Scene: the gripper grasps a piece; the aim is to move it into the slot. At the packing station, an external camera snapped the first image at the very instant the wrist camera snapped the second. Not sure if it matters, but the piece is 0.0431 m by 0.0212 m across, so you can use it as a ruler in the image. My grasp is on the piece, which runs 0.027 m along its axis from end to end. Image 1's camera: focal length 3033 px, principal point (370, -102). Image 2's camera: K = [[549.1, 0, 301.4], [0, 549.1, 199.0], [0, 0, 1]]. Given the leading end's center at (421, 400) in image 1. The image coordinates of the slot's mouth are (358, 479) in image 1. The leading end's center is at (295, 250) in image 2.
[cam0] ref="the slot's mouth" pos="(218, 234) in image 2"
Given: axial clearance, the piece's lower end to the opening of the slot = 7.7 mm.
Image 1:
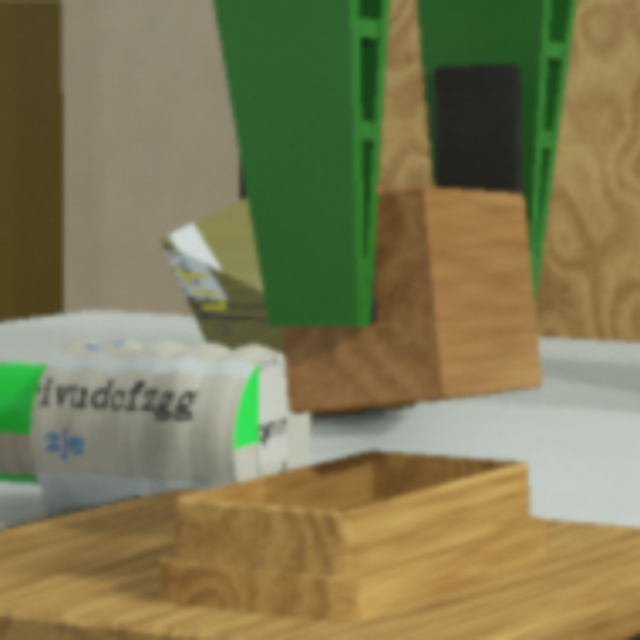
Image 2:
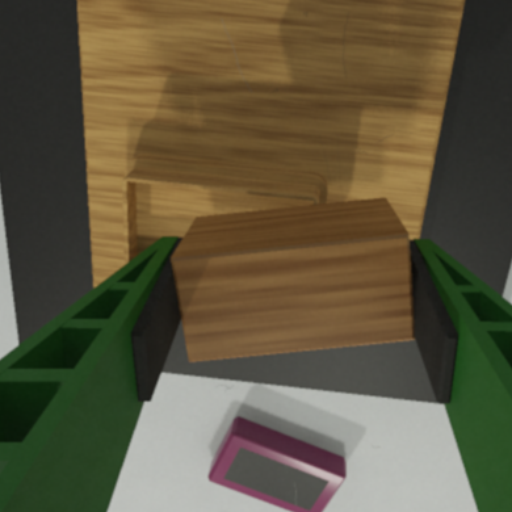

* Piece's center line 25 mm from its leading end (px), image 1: (403, 214)
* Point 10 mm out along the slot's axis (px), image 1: (357, 400)
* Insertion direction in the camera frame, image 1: [0.01, 1.00, -0.04]
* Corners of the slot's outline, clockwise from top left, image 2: (126, 181), (313, 201), (304, 285), (128, 266)
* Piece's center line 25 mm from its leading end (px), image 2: (295, 295)
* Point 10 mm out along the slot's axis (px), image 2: (209, 253)
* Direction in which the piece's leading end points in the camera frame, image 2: [-0.01, -0.25, 0.97]
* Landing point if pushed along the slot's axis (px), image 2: (297, 236)
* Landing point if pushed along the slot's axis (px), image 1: (421, 458)
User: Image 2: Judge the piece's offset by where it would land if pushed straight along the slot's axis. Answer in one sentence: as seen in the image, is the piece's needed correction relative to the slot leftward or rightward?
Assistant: Its needed correction is leftward.
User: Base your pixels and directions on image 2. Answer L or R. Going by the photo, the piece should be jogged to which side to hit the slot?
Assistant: L
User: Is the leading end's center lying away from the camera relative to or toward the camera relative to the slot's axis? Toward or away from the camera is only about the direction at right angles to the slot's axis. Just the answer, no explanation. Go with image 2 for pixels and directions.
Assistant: Toward
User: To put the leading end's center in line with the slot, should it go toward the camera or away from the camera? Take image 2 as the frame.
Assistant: Away
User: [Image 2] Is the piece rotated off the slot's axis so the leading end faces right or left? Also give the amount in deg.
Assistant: Left, 2°
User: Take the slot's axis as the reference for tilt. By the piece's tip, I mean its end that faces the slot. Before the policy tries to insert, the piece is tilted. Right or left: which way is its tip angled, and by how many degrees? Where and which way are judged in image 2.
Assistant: Left, 2 degrees
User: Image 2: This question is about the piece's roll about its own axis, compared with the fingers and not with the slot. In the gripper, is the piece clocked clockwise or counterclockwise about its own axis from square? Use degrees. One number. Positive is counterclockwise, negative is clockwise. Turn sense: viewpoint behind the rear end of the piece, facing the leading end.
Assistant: +7
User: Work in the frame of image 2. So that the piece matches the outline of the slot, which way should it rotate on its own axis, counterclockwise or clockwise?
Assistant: Clockwise
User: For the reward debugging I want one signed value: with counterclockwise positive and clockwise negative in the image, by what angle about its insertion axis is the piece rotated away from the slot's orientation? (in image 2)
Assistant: 11°
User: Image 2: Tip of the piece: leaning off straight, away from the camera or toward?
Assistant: Away
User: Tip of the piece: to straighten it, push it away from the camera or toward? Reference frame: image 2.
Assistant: Toward
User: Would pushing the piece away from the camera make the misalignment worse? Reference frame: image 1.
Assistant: Yes
